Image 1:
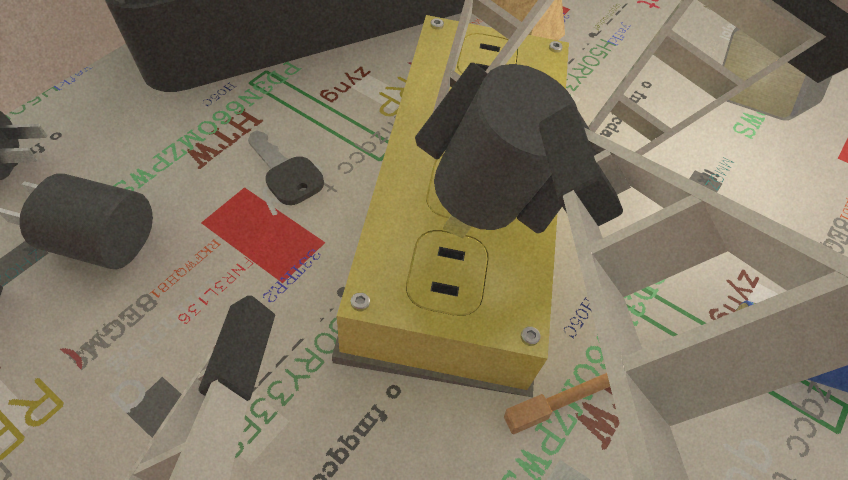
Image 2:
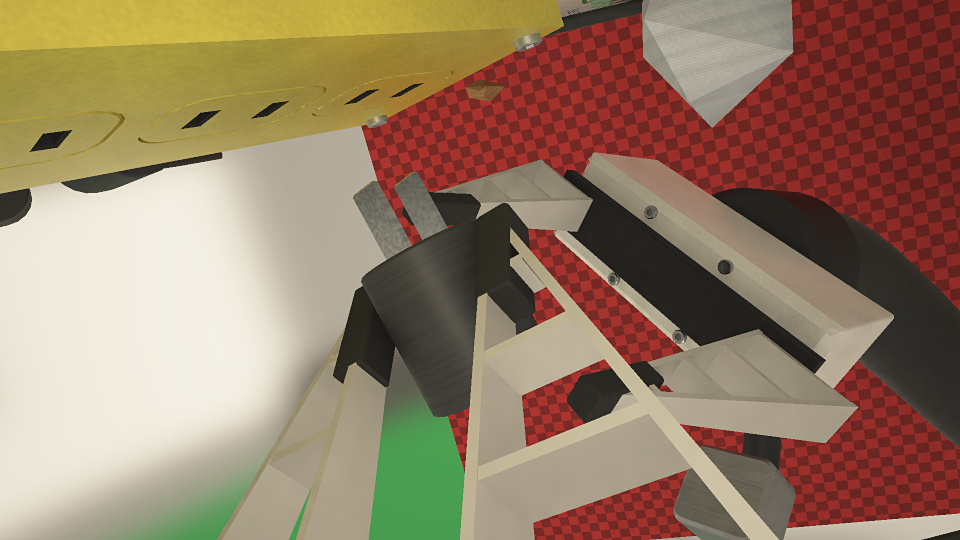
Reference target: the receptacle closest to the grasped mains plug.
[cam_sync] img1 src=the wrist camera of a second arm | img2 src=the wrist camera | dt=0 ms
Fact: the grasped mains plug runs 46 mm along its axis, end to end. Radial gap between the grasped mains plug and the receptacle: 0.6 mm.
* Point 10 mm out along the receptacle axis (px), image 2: (401, 140)
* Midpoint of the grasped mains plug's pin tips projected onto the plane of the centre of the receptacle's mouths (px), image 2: (354, 97)

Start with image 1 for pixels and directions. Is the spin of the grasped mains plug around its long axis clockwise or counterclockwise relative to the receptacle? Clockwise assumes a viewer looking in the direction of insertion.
Clockwise

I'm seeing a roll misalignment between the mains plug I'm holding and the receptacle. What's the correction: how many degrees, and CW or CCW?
8° CCW
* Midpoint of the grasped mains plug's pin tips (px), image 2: (385, 182)
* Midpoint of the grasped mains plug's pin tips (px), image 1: (459, 215)
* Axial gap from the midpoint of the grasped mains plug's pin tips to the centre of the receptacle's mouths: 1.76 cm

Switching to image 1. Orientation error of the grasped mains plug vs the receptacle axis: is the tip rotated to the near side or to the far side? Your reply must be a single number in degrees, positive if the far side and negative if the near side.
0

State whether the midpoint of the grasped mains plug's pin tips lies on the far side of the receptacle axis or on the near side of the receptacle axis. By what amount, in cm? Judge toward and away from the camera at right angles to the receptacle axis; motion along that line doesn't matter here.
Far side, 0.80 cm

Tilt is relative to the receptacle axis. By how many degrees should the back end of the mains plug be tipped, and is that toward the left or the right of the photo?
13°, toward the left.

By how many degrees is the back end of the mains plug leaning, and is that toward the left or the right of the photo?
13°, toward the right.
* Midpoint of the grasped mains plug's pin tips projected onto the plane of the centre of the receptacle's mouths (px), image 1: (451, 249)
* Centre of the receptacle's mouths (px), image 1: (448, 270)
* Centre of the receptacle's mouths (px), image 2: (384, 93)
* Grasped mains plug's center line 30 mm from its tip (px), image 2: (456, 313)

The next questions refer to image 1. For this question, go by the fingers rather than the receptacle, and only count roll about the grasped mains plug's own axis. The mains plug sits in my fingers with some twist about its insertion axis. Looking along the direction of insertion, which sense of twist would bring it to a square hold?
Clockwise

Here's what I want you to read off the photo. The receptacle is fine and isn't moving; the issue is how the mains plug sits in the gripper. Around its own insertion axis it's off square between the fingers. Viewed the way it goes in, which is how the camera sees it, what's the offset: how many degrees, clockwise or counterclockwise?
14 degrees counterclockwise
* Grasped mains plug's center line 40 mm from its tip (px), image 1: (520, 124)
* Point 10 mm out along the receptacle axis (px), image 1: (452, 253)
